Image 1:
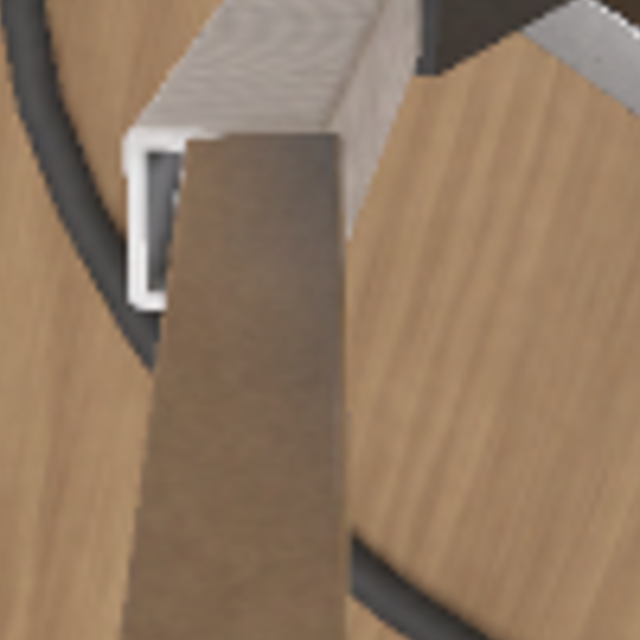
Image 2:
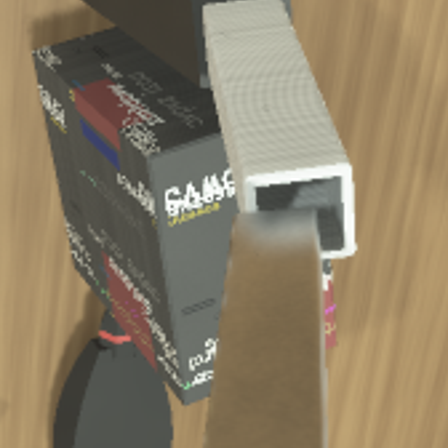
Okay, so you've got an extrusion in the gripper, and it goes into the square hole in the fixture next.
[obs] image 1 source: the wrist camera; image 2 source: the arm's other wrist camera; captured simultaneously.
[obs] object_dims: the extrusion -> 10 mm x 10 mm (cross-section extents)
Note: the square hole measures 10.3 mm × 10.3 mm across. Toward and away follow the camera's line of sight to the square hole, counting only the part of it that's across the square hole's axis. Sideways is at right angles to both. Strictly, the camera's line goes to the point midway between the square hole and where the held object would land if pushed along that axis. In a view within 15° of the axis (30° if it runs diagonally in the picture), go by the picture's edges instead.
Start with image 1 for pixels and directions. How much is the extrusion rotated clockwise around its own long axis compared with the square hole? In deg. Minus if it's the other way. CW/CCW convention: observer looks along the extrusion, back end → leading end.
-1.3
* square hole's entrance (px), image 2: (301, 218)
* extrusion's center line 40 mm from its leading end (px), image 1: (244, 571)
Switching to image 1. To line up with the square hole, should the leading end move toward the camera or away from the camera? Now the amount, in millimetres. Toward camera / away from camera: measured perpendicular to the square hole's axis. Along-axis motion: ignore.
away, 4 mm
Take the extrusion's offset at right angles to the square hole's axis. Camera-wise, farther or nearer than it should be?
Nearer
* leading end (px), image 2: (278, 247)
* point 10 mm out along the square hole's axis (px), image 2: (314, 262)
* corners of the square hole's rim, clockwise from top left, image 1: (143, 149), (301, 157), (300, 304), (146, 294)
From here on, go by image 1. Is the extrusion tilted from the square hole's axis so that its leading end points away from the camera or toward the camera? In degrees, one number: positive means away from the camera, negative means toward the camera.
-1.5
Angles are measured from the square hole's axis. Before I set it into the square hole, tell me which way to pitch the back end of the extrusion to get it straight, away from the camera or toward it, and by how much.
Toward the camera by 1.5°
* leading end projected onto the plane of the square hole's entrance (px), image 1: (270, 194)
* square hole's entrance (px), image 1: (222, 227)
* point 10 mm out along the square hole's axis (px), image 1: (191, 285)
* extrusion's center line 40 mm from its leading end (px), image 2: (269, 445)
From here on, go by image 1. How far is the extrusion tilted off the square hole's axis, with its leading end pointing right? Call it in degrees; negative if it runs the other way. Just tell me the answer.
-10.4
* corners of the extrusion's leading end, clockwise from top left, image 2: (232, 213), (316, 206), (323, 281), (241, 287)
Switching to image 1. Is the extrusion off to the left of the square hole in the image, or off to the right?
It's off to the right.
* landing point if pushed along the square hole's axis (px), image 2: (276, 239)
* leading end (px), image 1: (265, 204)
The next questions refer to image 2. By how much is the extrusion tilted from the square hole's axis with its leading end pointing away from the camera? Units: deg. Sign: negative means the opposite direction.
7.3
